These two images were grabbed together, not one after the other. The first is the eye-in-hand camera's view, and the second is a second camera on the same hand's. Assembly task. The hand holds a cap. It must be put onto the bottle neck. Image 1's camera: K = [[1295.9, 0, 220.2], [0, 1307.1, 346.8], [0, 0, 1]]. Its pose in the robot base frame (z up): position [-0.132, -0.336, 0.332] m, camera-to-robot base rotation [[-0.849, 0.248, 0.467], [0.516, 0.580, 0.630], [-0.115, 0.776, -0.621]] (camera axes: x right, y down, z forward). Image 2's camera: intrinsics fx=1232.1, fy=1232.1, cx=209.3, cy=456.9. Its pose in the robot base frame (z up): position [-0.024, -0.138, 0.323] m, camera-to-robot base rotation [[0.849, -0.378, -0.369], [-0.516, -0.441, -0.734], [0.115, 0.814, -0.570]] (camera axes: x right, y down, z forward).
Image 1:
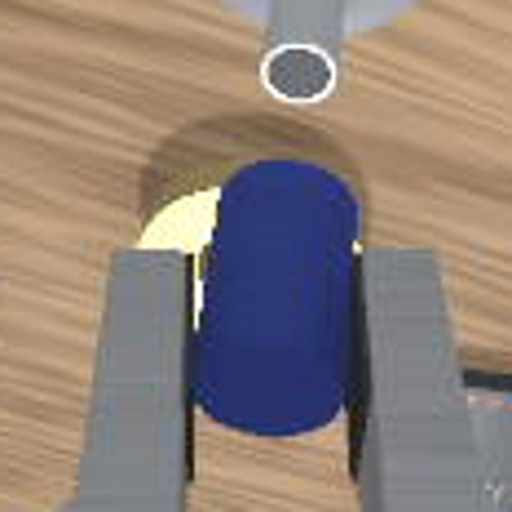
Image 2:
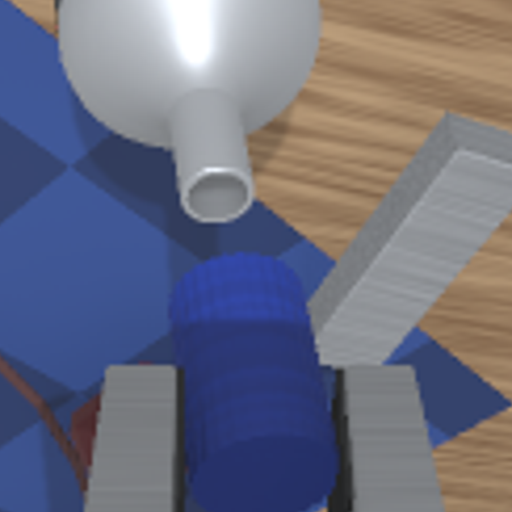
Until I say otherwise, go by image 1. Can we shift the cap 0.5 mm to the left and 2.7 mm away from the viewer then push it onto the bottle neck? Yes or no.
No. That move goes the wrong way. Shift the cap 0.5 mm to the left and 2.7 mm toward the viewer. Then slide it straight on.
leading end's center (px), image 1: (286, 210)
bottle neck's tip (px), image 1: (298, 74)
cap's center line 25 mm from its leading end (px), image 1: (268, 377)
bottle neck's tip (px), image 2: (218, 196)
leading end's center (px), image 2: (235, 302)
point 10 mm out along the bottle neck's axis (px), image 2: (227, 249)
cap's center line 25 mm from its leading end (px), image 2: (264, 465)
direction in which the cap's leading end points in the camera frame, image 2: [-0.11, -0.80, 0.58]
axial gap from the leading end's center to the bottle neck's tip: 21.8 mm
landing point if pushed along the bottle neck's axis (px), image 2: (215, 181)
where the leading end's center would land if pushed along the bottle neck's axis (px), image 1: (300, 91)
